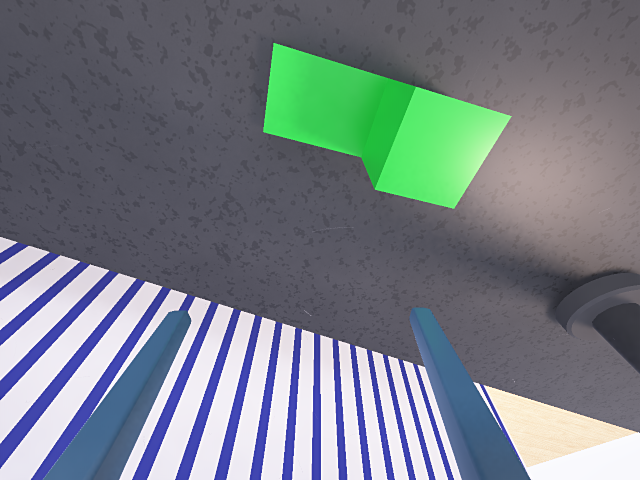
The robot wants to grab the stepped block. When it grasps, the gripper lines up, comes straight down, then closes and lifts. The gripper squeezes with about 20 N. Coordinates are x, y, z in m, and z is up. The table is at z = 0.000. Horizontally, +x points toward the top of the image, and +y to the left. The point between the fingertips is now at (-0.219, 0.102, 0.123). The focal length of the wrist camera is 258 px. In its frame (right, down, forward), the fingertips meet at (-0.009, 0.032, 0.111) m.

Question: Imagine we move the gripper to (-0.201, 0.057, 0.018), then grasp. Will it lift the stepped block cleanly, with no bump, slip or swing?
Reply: No

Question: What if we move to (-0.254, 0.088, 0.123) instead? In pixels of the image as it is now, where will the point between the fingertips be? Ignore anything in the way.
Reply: (331, 358)

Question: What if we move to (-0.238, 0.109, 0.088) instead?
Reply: (293, 285)

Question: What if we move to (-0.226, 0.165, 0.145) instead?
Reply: (130, 373)

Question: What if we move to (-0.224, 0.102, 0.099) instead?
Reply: (303, 282)
